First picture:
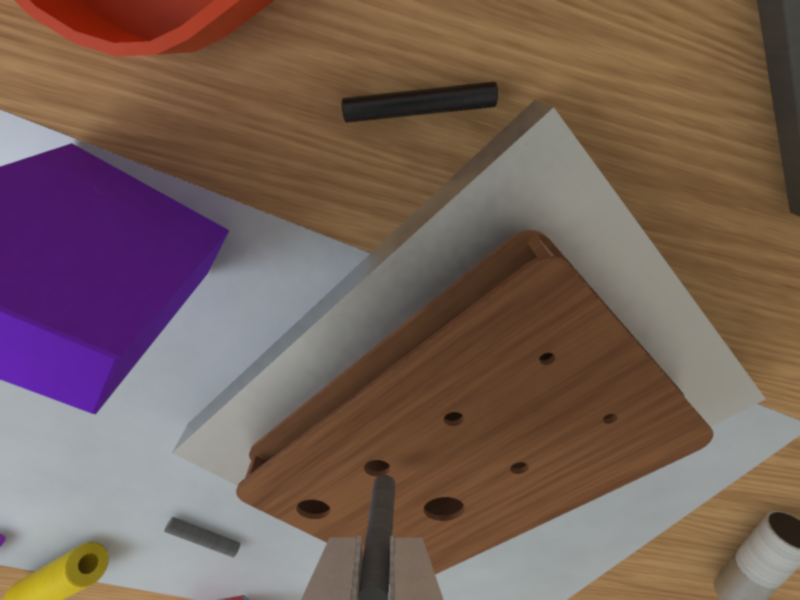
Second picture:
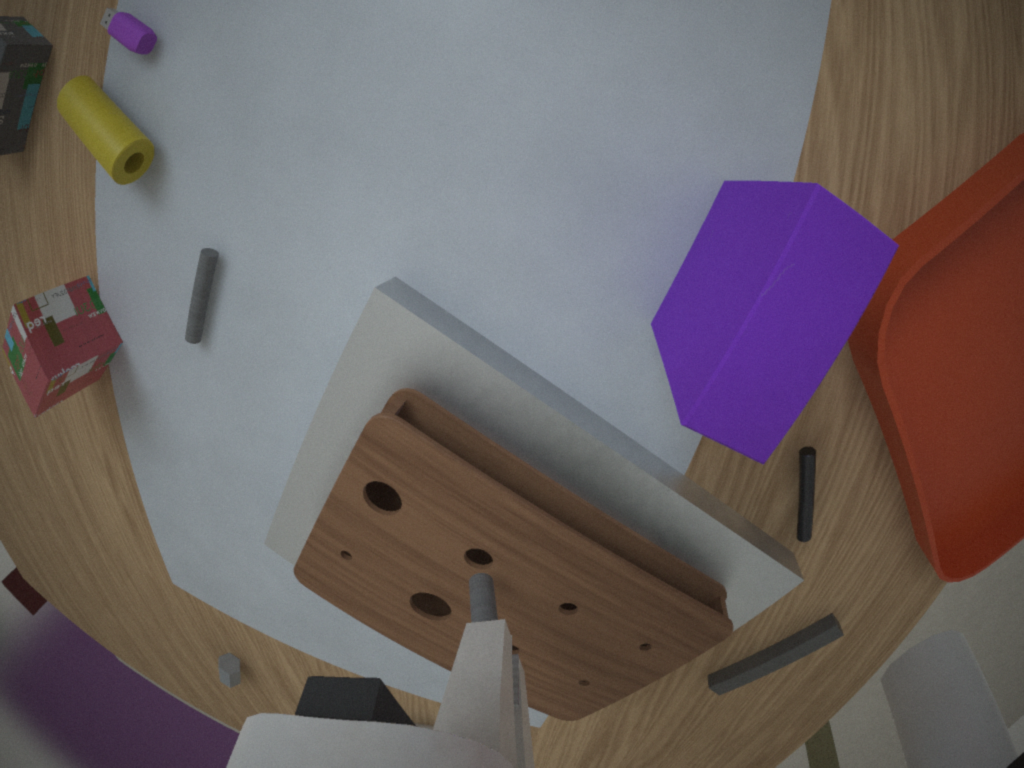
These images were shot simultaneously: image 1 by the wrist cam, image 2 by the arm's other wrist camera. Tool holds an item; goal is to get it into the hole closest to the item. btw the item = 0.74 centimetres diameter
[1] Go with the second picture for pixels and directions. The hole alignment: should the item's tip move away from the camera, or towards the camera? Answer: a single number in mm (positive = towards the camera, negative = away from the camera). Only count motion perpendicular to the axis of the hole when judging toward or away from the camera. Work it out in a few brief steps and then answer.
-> The second picture: tip at (481, 581), hole at (478, 559)
The first picture: tip at (384, 484), hole at (377, 468)
Let g be the gap along the axis, d the offset away from the second picture's camera, and s the offset to the right in the second picture
s ≈ 3.0 mm
In the second picture it looks 6.5 mm out along the axis: 0.73 g + 0.68 d - 0.01 s = 6.5
In the first picture it looks 2.6 mm across the axis (right is positive): 0.92 d + 0.4 s = 2.6
Solving: g = 7.5 mm, d = 1.5 mm
So: 1.5

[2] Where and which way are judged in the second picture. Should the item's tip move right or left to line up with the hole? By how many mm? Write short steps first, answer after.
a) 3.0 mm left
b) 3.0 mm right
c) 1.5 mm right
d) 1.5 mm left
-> Tip at (481, 581), hole at (478, 559)
Gap along the axis ≈ 7.4 mm
Pushed straight in, it lands at (486, 565)
Its miss has a component of 9.5 px right
Scale that way ≈ 3.18 px/mm
Offset = 9.5 / 3.18 = 3.0 mm
So: a

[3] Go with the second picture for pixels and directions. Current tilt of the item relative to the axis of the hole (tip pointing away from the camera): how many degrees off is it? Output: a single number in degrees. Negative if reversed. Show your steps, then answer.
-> Tip at (481, 581)
10 mm back along its center line: (483, 604)
If it were straight, that would be at (473, 606)
The difference has a component of 3.5 px towards the camera
At about 2.04 px/mm, that's 3.5 / 2.04 = 1.7 mm
Its tail end leans asin(1.7 / 10) = 10° that way, so its tip points away from the camera
So: 10

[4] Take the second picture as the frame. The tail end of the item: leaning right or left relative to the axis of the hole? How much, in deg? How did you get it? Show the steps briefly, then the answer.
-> Tip at (481, 581)
10 mm back along its center line: (483, 604)
If it were straight, that would be at (473, 606)
The difference has a component of 8.5 px right
At about 3.47 px/mm, that's 8.5 / 3.47 = 2.4 mm
Its tail end leans asin(2.4 / 10) = 14° that way, so its tip points left
So: Right, 14 degrees
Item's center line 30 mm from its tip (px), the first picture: (376, 563)
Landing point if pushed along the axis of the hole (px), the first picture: (385, 464)

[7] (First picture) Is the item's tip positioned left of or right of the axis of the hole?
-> Right

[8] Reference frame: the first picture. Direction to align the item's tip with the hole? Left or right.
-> Left

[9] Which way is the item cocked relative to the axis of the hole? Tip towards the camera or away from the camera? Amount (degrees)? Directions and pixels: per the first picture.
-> Away, 17 degrees

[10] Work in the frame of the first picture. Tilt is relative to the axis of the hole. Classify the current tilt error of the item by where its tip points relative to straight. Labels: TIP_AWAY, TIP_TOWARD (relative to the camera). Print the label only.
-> TIP_AWAY
